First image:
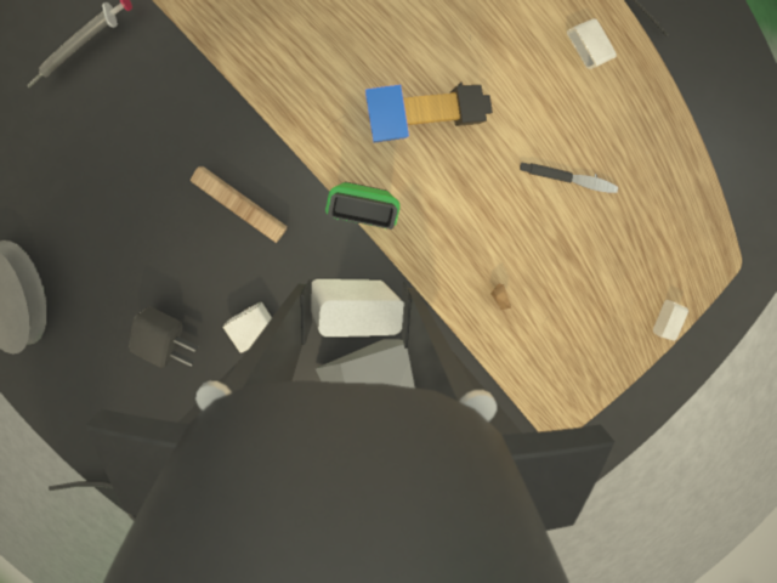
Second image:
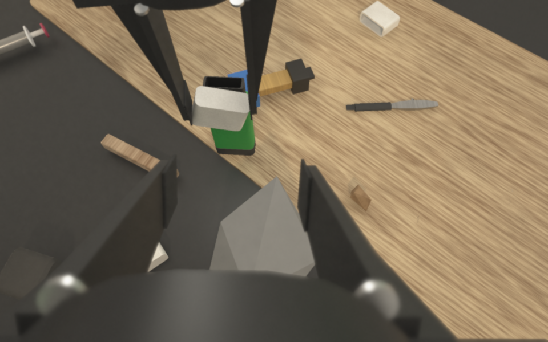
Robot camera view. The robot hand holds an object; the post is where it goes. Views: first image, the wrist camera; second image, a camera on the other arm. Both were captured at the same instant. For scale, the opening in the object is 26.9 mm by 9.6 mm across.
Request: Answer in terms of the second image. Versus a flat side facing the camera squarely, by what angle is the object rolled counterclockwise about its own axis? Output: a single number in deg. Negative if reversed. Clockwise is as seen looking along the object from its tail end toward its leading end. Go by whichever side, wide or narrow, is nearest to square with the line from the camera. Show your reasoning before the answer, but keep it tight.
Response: Across its leading end, its midline runs from (190, 115) to (241, 122)
Square to the camera, that would run from (191, 110) to (241, 127)
So it's rolled about 13° counterclockwise
Answer: 13

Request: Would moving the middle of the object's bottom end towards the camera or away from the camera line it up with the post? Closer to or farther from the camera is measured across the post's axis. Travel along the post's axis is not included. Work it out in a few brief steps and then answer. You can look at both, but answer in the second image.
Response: Leading end at (216, 119), post at (223, 82)
Gap along the axis ≈ 6.5 mm
Pushed straight on, it lands at (218, 124)
Its miss has a component of 40.7 px towards the camera
Scale that way ≈ 1.3 px/mm
Offset = 40.7 / 1.3 = 31.3 mm
Answer: away

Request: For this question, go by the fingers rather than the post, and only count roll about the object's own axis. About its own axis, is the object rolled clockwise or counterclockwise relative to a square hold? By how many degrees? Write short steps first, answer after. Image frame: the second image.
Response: Across its leading end, its midline runs from (190, 115) to (241, 122)
Square in the fingers, that would run from (190, 117) to (241, 120)
So it's rolled about 5° clockwise
Answer: clockwise, 5°

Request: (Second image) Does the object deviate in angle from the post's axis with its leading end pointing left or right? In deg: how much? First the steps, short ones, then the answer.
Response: Leading end at (216, 119)
20 mm back along its center line: (222, 100)
If it were straight, that would be at (211, 99)
The difference has a component of 10.4 px right
At about 1.81 px/mm, that's 10.4 / 1.81 = 5.7 mm
Its tail end leans asin(5.7 / 20) = 17° that way, so its leading end points left
Answer: left, 17°

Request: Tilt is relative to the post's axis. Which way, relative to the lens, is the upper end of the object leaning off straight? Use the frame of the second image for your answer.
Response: Toward the lens

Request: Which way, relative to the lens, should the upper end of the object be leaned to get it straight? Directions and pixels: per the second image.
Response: Away from the lens

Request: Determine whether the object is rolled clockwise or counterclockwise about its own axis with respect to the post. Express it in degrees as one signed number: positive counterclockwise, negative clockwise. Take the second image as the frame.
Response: 5

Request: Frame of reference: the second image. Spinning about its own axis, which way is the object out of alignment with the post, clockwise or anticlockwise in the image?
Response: It's out anticlockwise.
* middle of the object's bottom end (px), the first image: (347, 295)
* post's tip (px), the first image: (362, 211)
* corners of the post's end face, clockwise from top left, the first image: (331, 193), (398, 207), (393, 230), (327, 216)
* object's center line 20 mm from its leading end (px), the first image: (362, 316)
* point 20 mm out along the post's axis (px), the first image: (362, 218)
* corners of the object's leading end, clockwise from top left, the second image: (191, 105), (242, 113), (241, 132), (190, 125)
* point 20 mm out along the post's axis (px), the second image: (219, 61)
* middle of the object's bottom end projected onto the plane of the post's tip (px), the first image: (348, 290)

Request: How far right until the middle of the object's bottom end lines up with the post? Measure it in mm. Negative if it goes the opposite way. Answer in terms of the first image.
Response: 6.4

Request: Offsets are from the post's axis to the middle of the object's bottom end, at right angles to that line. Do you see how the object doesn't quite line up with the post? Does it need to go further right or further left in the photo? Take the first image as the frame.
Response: It needs to go further right.
